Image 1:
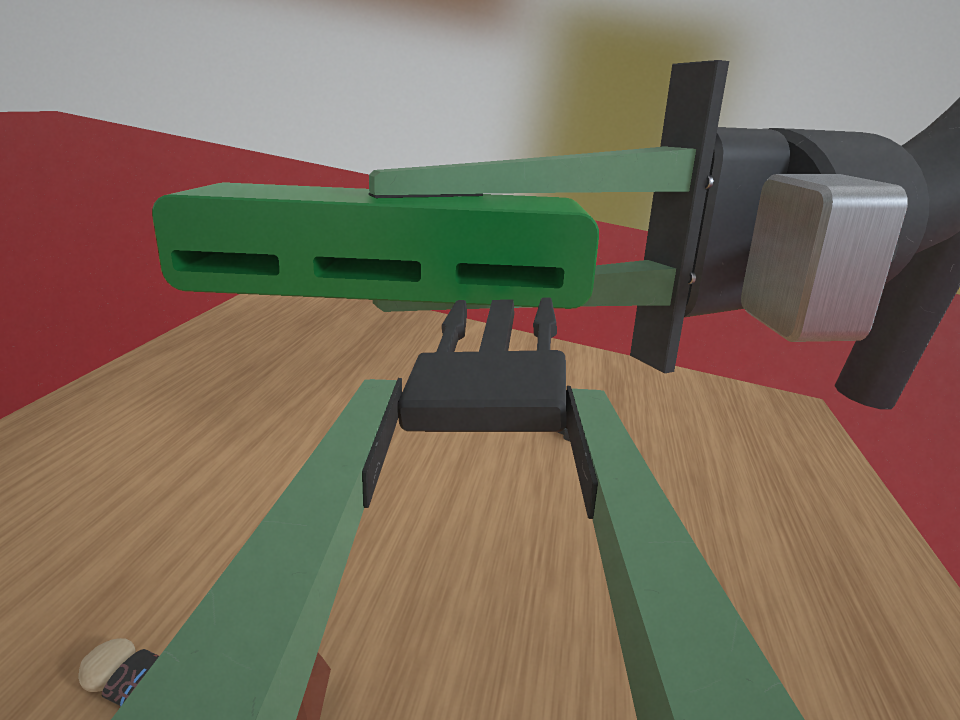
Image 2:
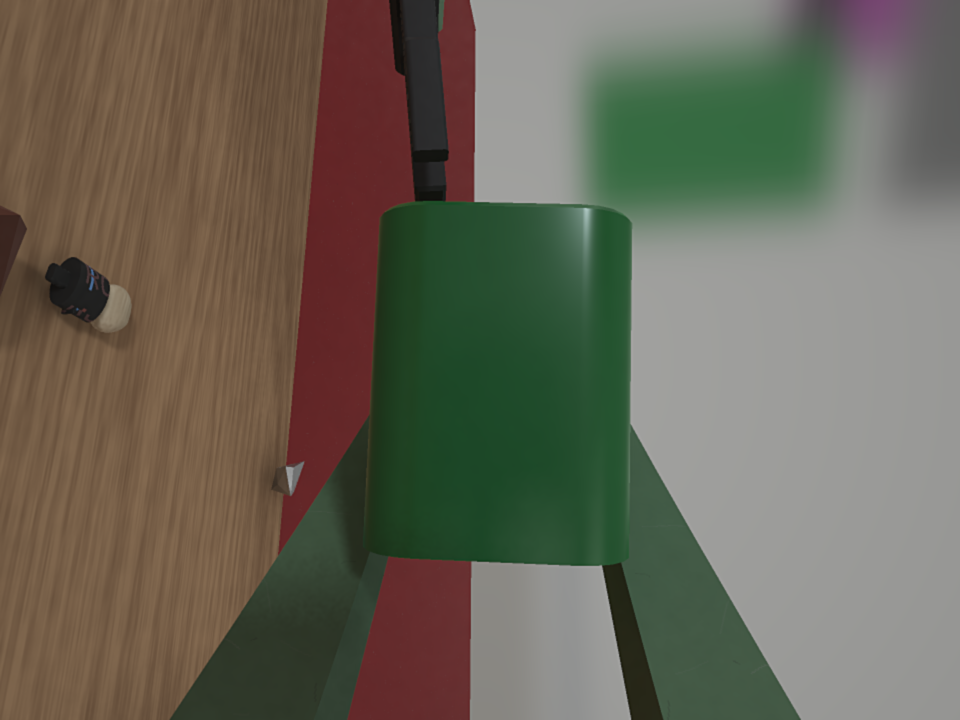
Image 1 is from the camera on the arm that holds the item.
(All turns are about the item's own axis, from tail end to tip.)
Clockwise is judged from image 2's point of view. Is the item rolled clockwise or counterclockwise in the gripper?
clockwise
